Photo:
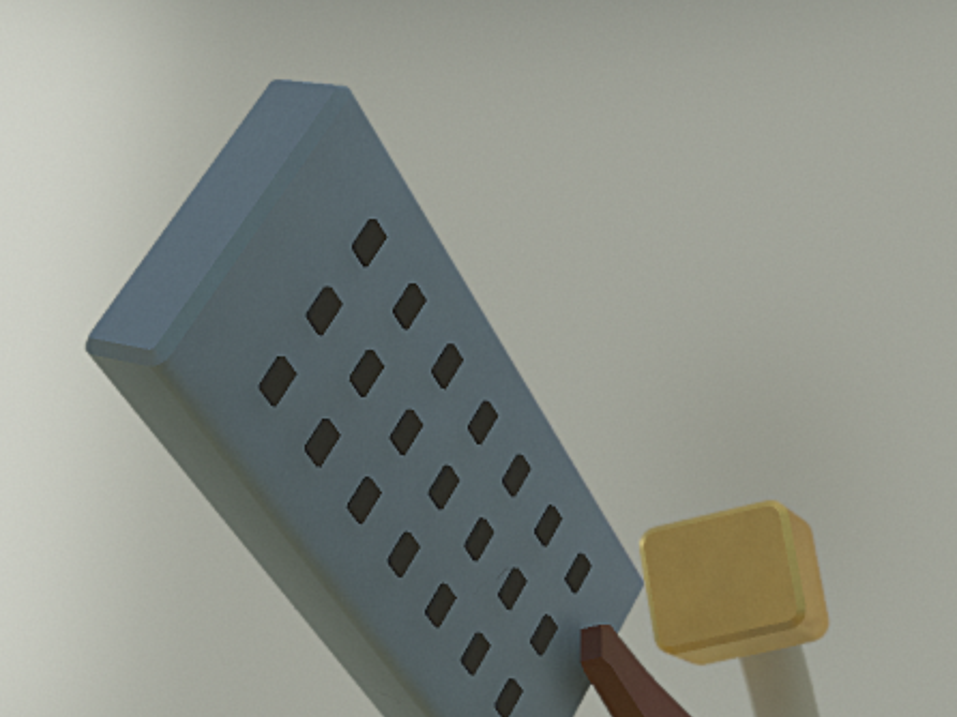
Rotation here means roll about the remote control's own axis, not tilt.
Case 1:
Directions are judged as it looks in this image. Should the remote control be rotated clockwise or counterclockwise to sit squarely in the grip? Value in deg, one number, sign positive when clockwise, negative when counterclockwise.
-29

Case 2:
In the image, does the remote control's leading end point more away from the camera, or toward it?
toward

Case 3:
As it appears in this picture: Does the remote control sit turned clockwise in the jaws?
yes
